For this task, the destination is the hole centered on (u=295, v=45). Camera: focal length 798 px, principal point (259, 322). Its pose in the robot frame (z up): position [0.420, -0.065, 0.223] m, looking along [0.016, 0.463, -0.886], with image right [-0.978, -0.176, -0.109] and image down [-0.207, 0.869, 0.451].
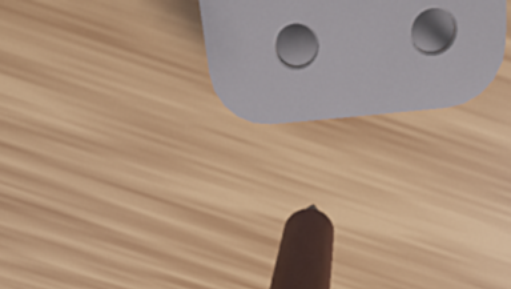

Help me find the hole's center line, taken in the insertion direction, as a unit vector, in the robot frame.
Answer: [0.00, 0.00, -1.00]
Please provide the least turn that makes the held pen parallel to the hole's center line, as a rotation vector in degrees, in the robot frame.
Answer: [0, 0, 0]
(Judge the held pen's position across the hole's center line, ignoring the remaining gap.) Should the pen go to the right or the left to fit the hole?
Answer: It should go to the left.
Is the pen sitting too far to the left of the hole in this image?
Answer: No
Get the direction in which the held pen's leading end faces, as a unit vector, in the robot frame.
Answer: [0.00, 0.00, -1.00]
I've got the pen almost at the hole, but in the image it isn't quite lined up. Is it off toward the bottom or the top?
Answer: bottom
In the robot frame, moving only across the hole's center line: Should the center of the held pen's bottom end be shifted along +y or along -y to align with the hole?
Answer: -y
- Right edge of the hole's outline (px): (316, 46)
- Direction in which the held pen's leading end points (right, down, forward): [0.11, -0.45, 0.89]
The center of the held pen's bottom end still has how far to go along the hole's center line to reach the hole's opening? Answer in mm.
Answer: Can't tell exactly from nearly end-on: roughly 37 to 58 mm. A side view would settle it.
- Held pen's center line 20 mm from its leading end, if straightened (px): (307, 243)
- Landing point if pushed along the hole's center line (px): (321, 151)
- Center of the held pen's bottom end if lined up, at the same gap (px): (280, 78)
